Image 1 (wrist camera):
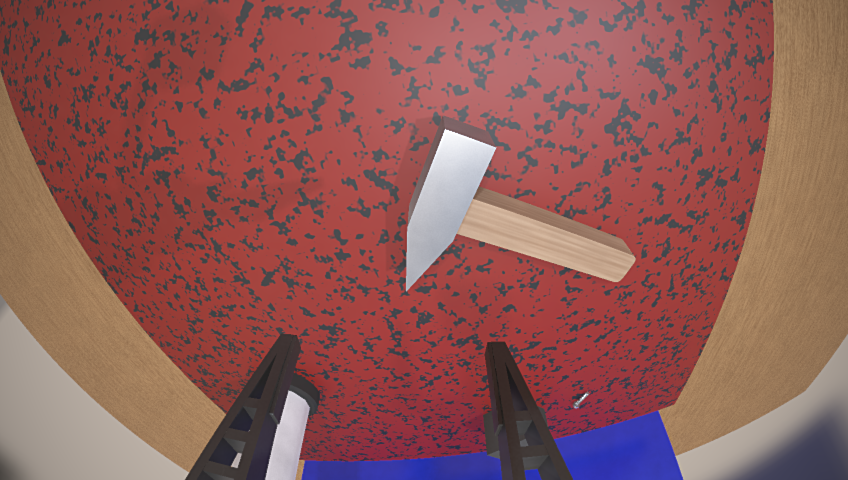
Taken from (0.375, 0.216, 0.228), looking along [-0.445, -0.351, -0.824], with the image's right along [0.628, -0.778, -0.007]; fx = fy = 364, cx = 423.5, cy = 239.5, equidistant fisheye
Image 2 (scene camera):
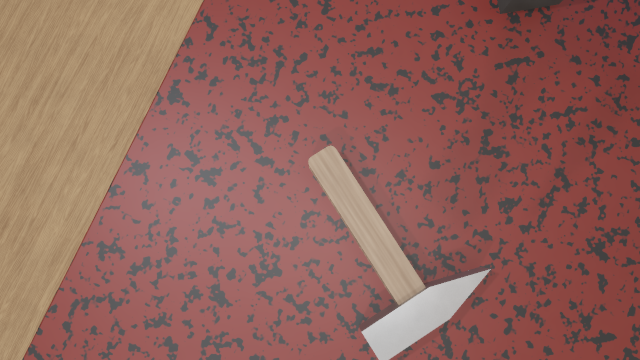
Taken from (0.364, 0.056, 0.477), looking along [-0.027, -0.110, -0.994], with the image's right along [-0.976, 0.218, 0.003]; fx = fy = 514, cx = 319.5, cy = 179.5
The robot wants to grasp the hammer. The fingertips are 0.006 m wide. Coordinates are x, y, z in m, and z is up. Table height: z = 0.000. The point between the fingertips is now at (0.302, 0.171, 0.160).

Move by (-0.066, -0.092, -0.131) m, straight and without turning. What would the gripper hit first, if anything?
Nothing

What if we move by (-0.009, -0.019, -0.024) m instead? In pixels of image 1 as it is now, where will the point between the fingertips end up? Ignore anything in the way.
(422, 329)

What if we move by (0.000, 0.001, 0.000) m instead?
(388, 346)

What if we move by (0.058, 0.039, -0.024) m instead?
(409, 84)

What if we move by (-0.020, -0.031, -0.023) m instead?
(428, 357)
